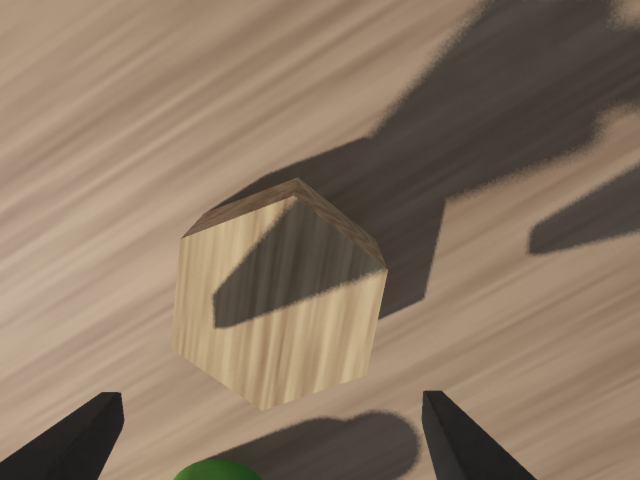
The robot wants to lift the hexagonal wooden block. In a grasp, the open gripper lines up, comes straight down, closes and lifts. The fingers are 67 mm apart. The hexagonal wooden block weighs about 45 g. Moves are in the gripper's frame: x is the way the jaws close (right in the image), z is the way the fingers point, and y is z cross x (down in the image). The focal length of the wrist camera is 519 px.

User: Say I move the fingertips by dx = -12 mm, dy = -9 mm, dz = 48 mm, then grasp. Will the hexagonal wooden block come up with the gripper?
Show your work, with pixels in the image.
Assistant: Open fingertips: [135, 291] and [353, 290]
Their height above the table: 9 mm
Way in: a finger hits the hexagonal wooden block at [359, 304].
Answer: No.
